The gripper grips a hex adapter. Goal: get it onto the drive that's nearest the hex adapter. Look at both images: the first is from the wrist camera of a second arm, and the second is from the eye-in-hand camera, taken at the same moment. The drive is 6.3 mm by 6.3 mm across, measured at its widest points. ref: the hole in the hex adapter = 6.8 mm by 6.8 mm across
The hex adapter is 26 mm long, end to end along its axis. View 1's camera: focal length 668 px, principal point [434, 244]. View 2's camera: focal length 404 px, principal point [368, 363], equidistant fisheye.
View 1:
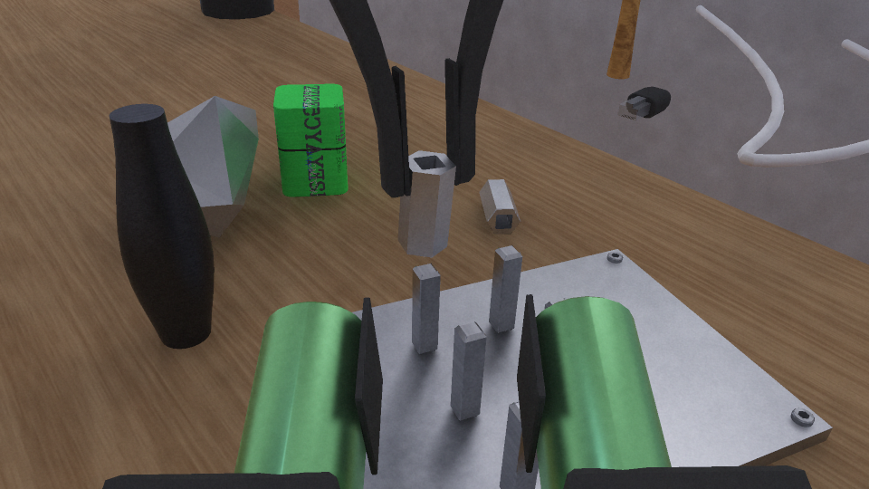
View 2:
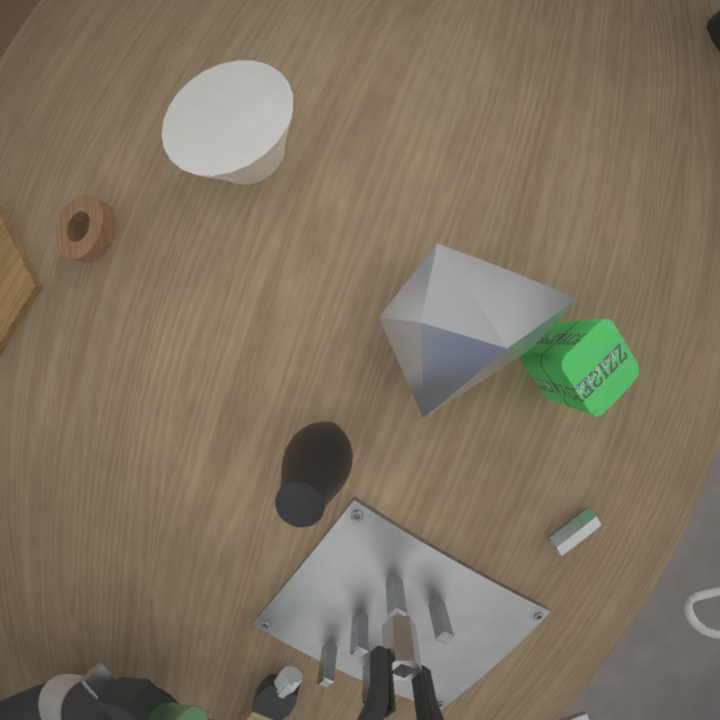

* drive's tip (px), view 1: [426, 268]
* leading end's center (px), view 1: [422, 244]
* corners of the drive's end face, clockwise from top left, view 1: [414, 265], [431, 262], [438, 271], [421, 275]
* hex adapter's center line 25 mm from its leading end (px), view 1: [429, 164]
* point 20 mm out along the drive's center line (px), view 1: [427, 207]
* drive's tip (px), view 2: [397, 616]
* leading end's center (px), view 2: [398, 625]
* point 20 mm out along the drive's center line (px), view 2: [400, 647]
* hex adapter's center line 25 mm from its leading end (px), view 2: [402, 669]
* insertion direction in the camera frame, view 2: [0.00, -0.06, 1.00]
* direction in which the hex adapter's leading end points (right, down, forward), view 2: [0.00, -0.13, 0.99]
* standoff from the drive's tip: 7.7 mm
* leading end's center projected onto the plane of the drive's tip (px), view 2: [397, 614]
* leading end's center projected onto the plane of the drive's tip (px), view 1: [421, 267]
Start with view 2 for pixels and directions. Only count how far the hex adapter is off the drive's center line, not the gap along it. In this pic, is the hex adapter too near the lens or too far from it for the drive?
Too near
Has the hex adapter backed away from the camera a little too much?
No
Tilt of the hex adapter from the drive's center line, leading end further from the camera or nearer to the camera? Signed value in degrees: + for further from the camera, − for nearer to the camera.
-3.7
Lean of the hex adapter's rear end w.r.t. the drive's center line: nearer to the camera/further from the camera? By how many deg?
further, 3.7 deg
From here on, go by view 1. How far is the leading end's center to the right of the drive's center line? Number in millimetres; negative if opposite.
-1.3
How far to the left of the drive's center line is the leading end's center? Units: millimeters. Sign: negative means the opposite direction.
1.3
